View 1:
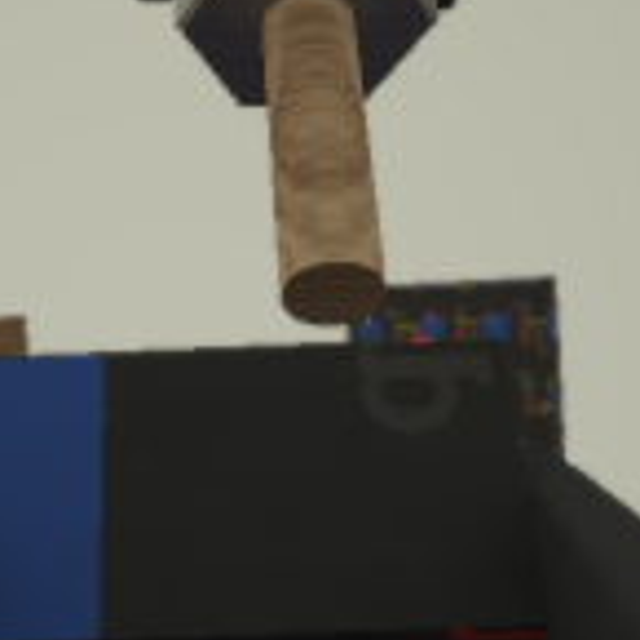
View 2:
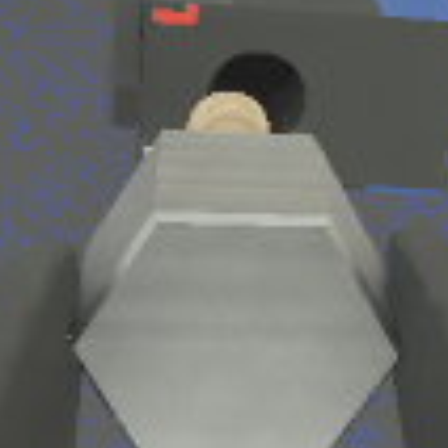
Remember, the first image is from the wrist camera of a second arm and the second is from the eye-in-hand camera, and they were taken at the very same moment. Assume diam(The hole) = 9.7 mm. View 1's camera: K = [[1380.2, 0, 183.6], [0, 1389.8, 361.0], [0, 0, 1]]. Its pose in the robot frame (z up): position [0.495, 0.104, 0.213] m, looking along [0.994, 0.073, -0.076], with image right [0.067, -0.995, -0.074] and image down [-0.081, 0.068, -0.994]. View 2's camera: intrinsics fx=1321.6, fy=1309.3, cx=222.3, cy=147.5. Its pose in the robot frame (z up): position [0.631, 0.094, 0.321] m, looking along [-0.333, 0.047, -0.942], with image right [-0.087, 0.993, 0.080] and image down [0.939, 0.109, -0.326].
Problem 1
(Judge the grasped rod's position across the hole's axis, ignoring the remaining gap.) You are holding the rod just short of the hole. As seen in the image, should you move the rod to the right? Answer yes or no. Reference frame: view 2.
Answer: Yes
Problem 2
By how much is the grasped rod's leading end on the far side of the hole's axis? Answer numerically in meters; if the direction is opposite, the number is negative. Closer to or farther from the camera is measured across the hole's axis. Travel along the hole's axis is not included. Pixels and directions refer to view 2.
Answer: -0.0003
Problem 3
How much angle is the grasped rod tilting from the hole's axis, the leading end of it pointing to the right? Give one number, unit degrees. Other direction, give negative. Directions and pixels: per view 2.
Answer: 0.0
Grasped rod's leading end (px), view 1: (333, 295)
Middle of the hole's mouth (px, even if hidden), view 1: (299, 416)
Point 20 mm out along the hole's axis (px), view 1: (282, 180)
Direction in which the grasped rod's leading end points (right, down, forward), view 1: [0.02, 0.82, -0.57]
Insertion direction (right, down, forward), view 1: [0.02, 0.82, -0.57]
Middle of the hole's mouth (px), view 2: (256, 98)
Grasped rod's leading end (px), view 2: (228, 129)
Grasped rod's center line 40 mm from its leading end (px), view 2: (235, 336)
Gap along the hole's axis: 0.0096 m
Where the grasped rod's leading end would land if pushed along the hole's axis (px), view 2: (227, 97)
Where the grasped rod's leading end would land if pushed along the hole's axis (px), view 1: (345, 415)
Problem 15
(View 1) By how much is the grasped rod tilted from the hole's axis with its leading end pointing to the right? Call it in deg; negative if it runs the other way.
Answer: 0.0
